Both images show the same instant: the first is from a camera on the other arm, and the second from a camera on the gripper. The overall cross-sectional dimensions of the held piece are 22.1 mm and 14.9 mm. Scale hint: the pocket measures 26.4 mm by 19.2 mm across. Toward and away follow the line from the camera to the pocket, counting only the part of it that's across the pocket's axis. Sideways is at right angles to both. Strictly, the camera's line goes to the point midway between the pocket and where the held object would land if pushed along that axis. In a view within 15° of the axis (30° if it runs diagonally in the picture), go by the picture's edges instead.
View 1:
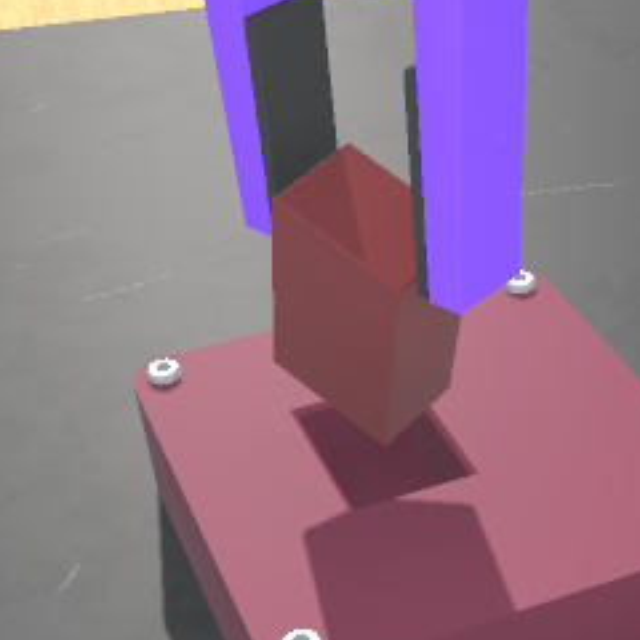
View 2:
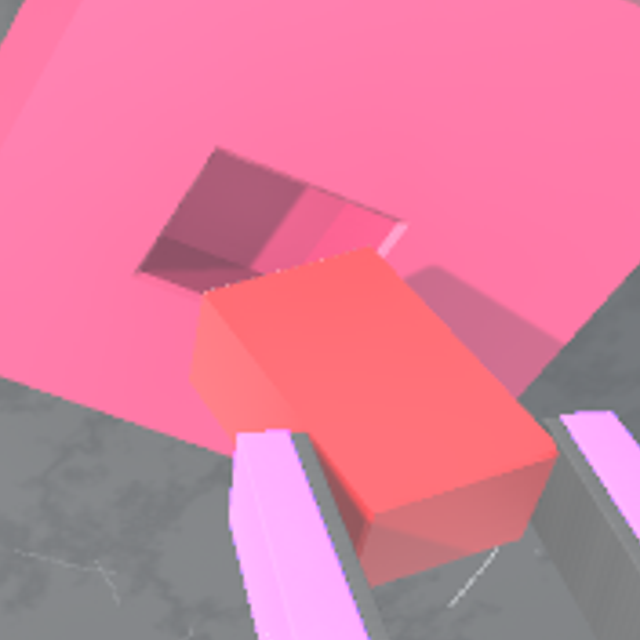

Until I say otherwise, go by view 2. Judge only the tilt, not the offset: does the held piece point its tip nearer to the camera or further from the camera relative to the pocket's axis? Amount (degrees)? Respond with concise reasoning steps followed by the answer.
Tip at x=276, y=312
30 mm back along its center line: x=423, y=492
If it were straight, that would be at x=345, y=476
The difference has a component of 54.2 px further from the camera
At about 6.82 px/mm, that's 54.2 / 6.82 = 7.9 mm
Its back end leans asin(7.9 / 30) = 15° that way, so its tip points nearer to the camera
Answer: Nearer, 15°
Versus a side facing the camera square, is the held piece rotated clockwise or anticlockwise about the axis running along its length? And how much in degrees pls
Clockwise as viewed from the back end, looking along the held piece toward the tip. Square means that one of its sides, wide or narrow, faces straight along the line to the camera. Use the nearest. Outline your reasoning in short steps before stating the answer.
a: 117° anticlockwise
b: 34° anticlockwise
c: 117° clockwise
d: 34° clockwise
Across its tip, its midline runs from x=197, y=334 to x=353, y=289
Square to the camera, that would run from x=204, y=364 to x=349, y=257
So it's rolled about 34° clockwise
Answer: d
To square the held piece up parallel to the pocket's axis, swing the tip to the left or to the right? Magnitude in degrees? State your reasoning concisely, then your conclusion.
Tip at x=276, y=312
30 mm back along its center line: x=423, y=492
If it were straight, that would be at x=345, y=476
The difference has a component of 65.8 px to the right
At about 9.98 px/mm, that's 65.8 / 9.98 = 6.6 mm
Its back end leans asin(6.6 / 30) = 13° that way, so its tip points to the left
Answer: Right, 13°
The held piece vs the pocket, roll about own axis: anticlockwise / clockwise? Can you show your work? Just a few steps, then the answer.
Across its tip, its midline runs from x=197, y=334 to x=353, y=289
Matched to the pocket, that would run from x=211, y=302 to x=337, y=321
So it's rolled about 28° anticlockwise
Answer: Anticlockwise
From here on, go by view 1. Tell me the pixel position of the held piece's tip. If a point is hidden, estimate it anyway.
x=361, y=376
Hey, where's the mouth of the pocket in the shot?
x=381, y=440
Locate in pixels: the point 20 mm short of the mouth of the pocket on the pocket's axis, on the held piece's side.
x=371, y=331
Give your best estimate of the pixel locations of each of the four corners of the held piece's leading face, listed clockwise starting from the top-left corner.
x=278, y=363, x=340, y=311, x=445, y=389, x=384, y=444
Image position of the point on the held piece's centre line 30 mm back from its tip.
x=372, y=239
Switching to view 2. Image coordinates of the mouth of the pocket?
x=268, y=250
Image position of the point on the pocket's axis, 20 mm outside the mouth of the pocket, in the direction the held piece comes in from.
x=309, y=342
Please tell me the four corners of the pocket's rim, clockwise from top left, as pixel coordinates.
x=219, y=154, x=400, y=226, x=313, y=339, x=140, y=274
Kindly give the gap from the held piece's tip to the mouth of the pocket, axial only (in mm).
12.0 mm
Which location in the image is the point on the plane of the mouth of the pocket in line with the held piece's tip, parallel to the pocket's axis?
x=253, y=259
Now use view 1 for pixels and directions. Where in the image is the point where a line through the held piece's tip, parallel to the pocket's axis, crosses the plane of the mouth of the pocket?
x=368, y=440
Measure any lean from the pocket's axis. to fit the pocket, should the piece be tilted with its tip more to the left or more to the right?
right
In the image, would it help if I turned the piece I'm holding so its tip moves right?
Yes
